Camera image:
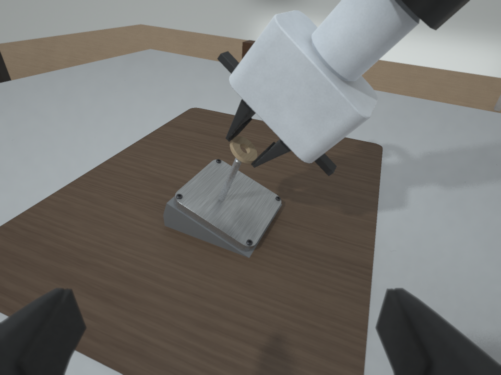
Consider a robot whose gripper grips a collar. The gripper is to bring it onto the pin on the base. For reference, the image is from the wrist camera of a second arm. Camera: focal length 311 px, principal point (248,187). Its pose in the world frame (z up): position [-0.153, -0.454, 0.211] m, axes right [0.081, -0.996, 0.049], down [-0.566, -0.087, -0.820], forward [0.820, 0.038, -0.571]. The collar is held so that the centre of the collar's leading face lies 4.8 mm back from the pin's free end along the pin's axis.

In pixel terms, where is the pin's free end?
(238,159)

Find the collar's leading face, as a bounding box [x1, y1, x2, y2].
[229, 139, 254, 163]

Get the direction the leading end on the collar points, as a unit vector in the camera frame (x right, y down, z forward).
[-0.57, 0.49, 0.65]

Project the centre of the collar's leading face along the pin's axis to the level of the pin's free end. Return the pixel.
(240,155)

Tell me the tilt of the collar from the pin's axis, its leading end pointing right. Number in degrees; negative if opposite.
-16

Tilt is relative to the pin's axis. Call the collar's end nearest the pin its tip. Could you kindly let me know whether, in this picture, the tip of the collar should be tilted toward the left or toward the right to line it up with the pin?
The tip should be tilted toward the right.

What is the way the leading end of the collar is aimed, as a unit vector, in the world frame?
[0.21, 0.55, -0.81]

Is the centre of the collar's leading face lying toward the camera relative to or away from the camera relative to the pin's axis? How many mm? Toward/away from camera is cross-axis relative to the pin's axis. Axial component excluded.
away, 7.0 mm

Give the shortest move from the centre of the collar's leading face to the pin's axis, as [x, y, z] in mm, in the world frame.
[-7.0, 0.8, -0.6]

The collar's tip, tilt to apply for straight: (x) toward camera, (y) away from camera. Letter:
x
